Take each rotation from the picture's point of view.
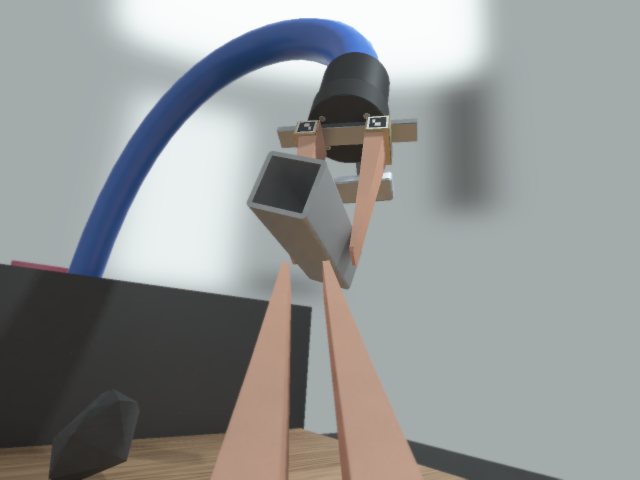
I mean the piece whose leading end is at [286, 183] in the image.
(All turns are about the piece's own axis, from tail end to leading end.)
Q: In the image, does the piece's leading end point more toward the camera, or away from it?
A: Toward
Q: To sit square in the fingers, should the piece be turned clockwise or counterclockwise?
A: Counterclockwise
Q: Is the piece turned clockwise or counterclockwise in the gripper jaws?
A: Clockwise
